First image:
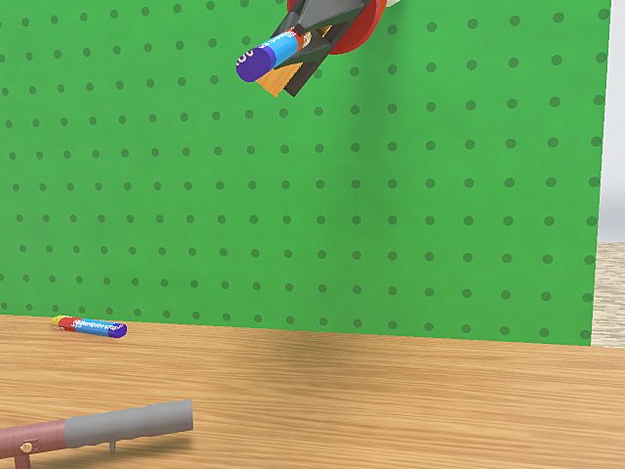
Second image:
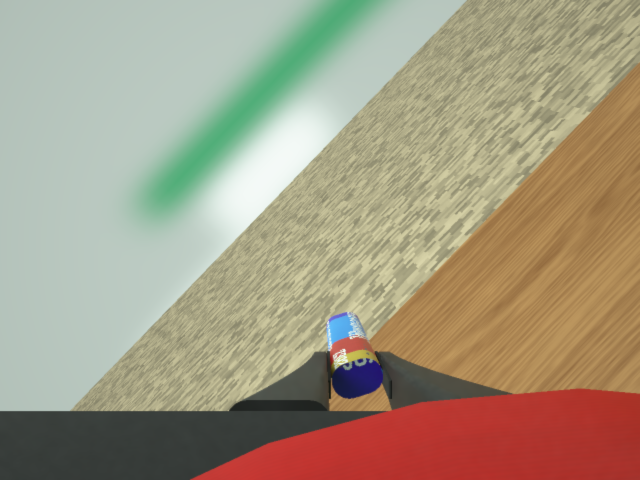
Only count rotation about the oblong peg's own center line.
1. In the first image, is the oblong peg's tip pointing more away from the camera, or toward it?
toward

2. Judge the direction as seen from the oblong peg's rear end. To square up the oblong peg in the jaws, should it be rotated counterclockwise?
no

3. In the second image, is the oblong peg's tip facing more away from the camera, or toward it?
away
